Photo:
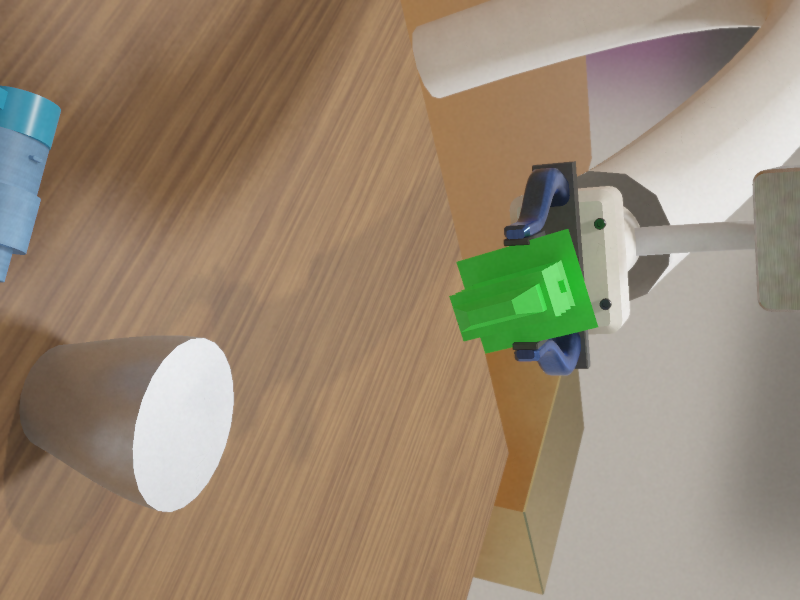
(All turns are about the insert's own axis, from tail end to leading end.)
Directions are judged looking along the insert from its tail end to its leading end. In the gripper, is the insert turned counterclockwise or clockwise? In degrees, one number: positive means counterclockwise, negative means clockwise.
-13
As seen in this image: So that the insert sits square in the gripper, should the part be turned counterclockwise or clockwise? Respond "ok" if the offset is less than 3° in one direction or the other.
Clockwise
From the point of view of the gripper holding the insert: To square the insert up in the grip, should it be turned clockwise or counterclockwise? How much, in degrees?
Counterclockwise, 13°
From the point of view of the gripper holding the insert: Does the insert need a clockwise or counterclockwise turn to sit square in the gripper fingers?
Counterclockwise
